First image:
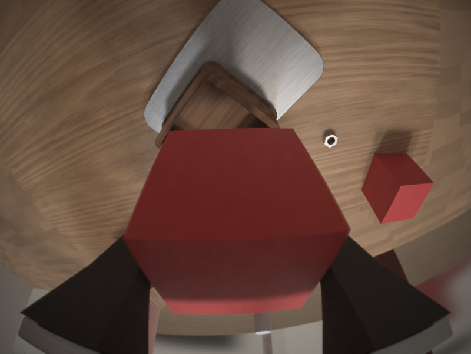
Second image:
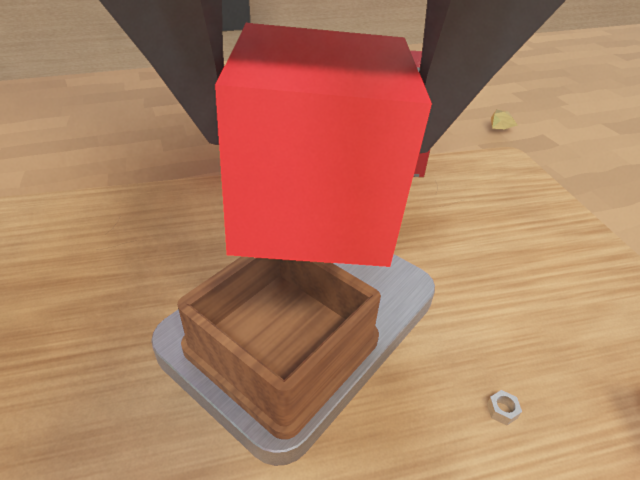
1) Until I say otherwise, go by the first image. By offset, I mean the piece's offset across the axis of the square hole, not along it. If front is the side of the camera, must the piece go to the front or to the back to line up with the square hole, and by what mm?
To the back, 2 mm.

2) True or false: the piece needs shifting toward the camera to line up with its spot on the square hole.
False

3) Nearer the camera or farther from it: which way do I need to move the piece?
Farther from it.

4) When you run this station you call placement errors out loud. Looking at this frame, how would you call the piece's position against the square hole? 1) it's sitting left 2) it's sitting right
2

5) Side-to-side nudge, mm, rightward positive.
-9 mm

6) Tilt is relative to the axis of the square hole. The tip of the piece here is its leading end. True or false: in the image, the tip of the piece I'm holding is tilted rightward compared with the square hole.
False

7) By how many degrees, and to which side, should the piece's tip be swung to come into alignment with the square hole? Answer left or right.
2 degrees, right
